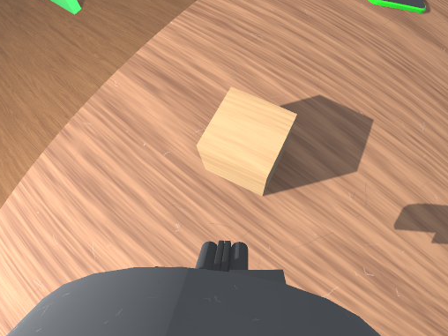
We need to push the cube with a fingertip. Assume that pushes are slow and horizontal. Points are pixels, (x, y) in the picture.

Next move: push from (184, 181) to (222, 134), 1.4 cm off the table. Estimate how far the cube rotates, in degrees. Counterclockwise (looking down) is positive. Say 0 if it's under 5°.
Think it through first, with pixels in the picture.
In the picture, it goes mostly up.
The center of mass is at (247, 143). Projected to the push's height, it's at (247, 149).
The push's line passes left of the center of mass.
Pushing up, left of the center of mass, turns it clockwise.
Answer: -32
